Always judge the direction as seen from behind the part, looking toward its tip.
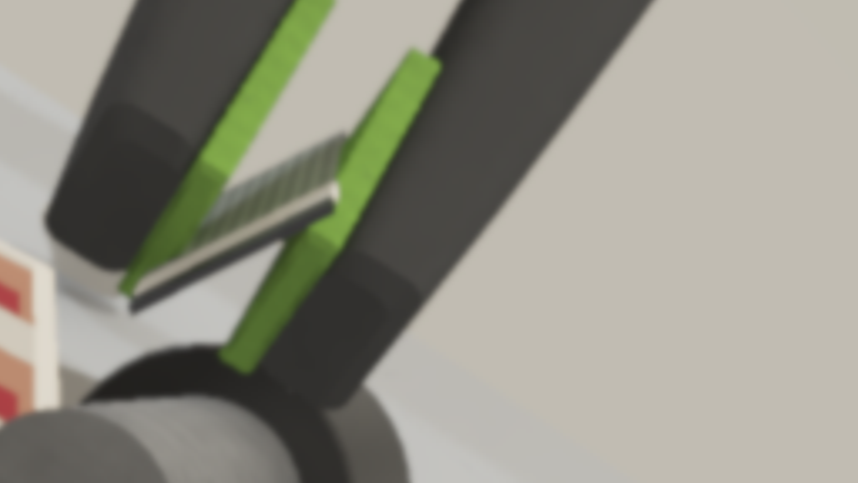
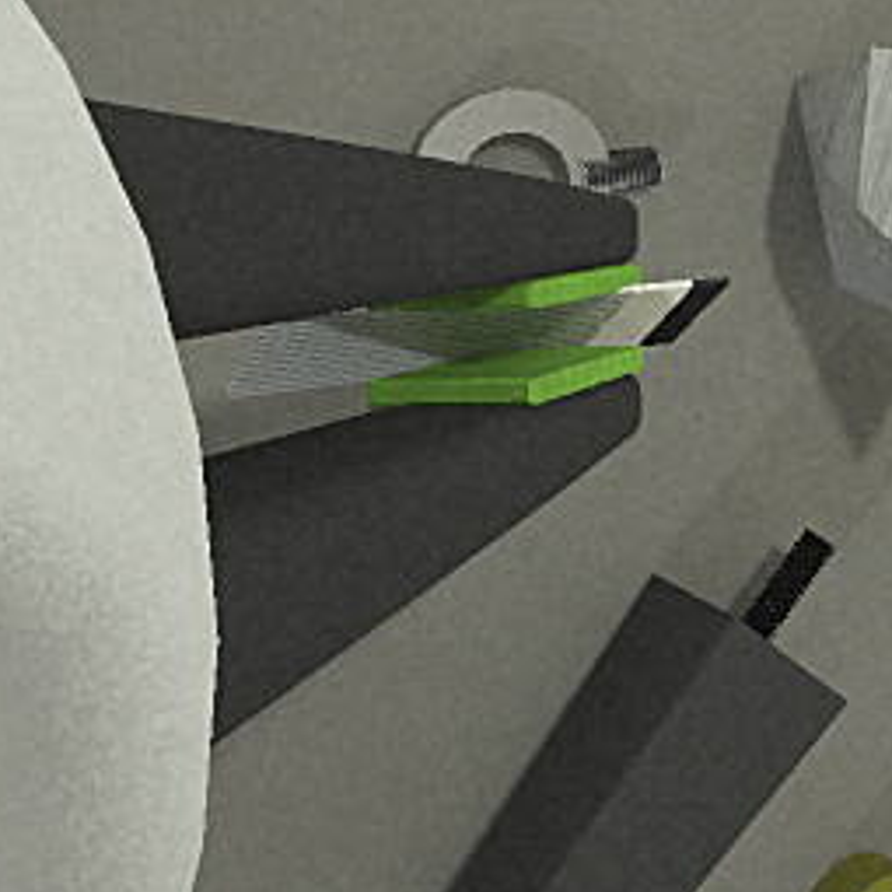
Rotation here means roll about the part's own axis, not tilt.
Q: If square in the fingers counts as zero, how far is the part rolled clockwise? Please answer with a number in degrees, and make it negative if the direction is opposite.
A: -30
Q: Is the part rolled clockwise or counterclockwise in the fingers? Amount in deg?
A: Counterclockwise, 30 degrees
